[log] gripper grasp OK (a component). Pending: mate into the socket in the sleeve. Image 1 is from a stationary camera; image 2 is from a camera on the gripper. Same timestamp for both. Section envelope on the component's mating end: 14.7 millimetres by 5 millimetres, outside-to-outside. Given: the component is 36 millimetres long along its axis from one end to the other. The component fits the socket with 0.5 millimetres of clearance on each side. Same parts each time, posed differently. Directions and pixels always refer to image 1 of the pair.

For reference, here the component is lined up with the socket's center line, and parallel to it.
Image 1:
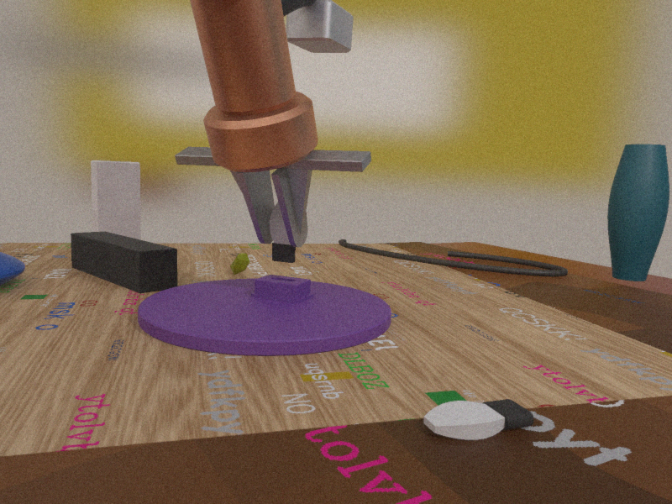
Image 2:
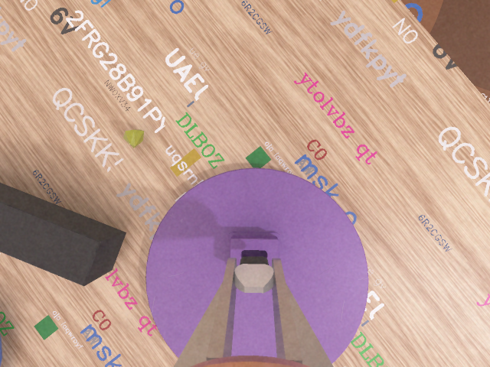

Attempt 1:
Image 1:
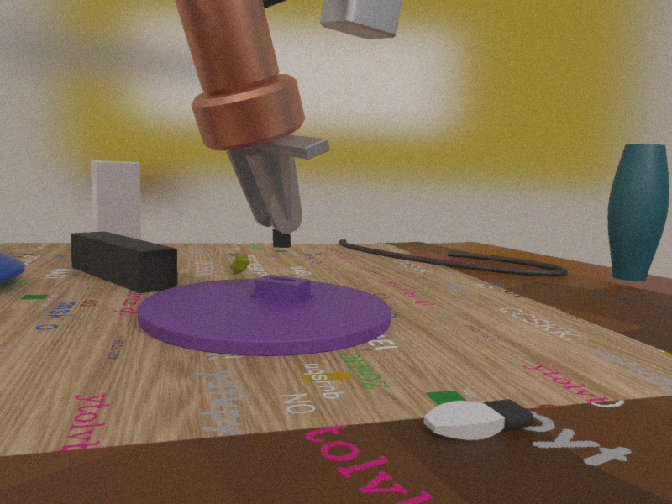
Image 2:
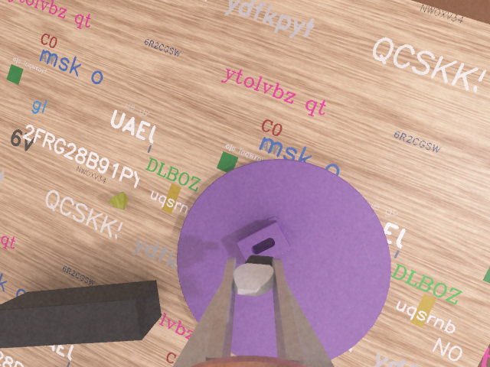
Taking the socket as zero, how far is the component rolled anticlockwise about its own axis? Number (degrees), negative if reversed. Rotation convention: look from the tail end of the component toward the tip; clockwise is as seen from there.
-29

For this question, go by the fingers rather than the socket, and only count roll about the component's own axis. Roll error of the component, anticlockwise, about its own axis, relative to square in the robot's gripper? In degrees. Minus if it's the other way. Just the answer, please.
0

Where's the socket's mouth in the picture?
[283, 279]

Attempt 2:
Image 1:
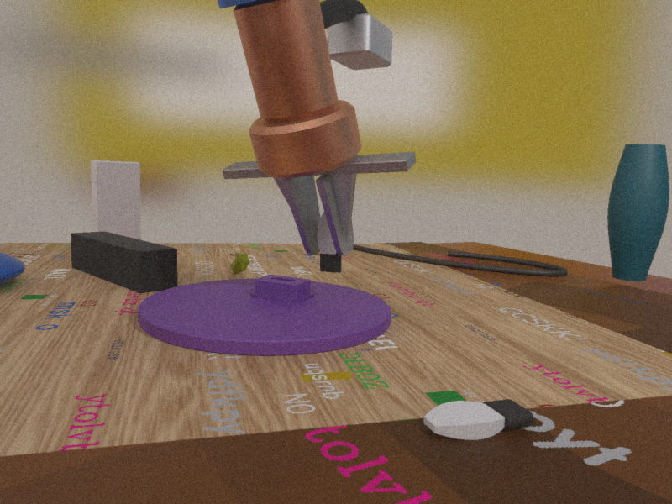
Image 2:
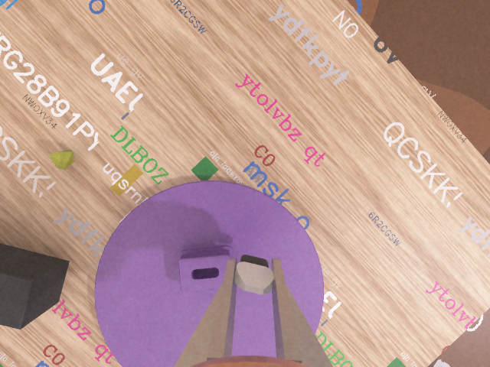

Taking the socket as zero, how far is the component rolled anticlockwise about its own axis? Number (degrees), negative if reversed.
-17

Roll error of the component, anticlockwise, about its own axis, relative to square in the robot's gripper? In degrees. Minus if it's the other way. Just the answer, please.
-12

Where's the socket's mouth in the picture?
[283, 279]

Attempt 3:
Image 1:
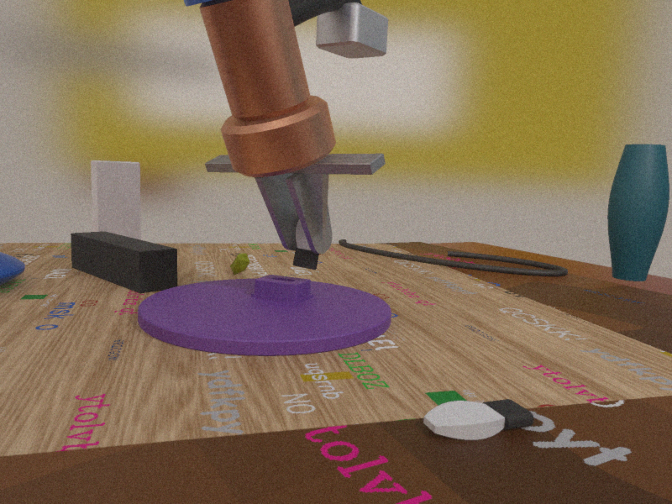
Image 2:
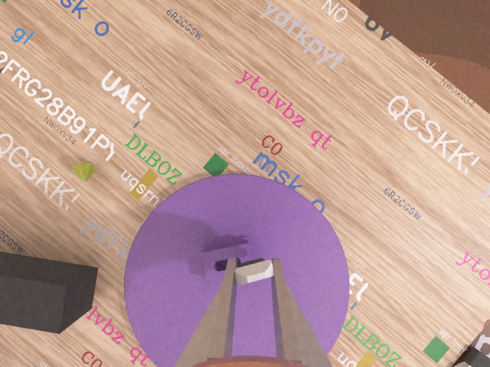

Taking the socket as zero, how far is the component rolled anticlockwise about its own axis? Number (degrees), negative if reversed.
2

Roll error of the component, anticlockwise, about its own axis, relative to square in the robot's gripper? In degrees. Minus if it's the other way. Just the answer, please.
15

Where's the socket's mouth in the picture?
[283, 279]

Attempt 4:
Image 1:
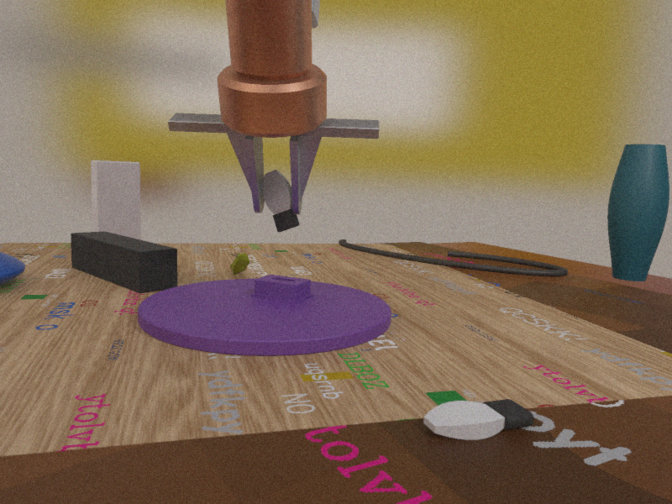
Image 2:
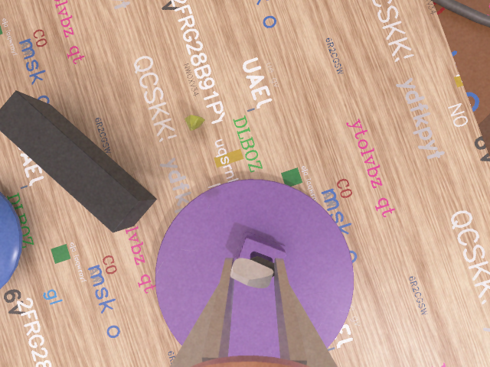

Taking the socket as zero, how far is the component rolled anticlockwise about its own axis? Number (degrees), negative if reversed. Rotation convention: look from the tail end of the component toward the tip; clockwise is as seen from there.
3

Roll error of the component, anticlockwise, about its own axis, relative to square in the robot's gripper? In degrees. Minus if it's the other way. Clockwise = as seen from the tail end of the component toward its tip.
-19

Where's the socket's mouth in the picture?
[283, 279]

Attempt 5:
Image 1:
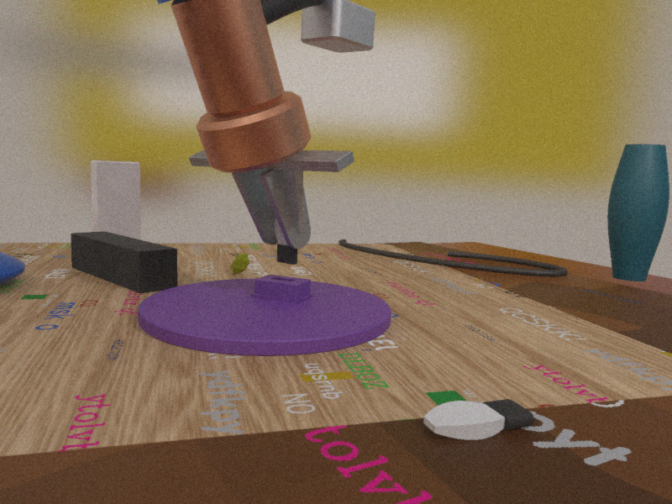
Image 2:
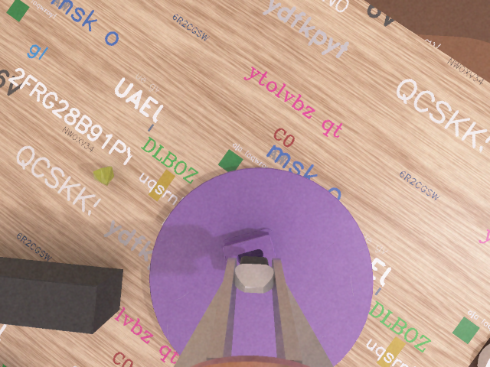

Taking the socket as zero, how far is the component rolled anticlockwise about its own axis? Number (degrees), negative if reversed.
-17

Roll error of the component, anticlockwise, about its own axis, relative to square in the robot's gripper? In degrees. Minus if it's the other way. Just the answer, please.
-2

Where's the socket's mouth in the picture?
[283, 279]
